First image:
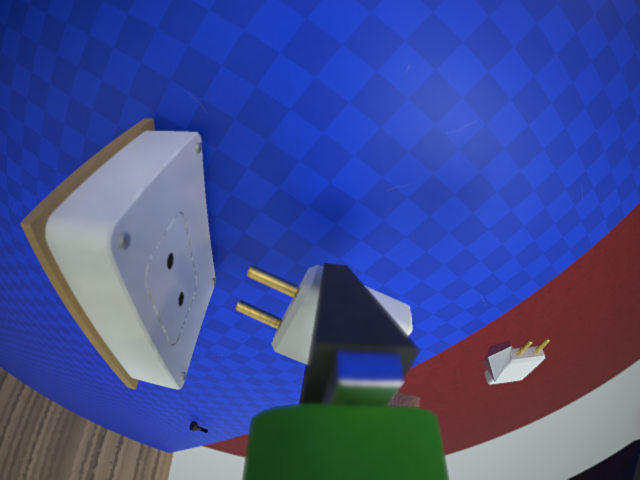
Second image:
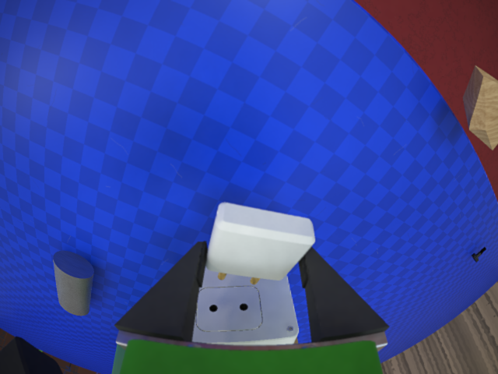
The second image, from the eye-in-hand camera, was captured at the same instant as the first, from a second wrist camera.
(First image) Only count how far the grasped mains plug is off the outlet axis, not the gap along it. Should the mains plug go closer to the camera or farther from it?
Closer
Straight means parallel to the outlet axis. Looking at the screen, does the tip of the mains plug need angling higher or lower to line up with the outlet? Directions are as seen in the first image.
Lower
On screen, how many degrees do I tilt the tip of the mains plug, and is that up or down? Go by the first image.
18°, down
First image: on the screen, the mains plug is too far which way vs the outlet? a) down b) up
b
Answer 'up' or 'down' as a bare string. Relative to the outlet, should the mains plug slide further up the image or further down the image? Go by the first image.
down
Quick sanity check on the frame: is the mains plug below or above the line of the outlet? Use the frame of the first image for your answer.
Above
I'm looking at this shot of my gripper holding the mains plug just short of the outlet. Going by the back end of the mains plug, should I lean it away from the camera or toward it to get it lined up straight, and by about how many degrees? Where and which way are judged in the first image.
Toward the camera, 4°
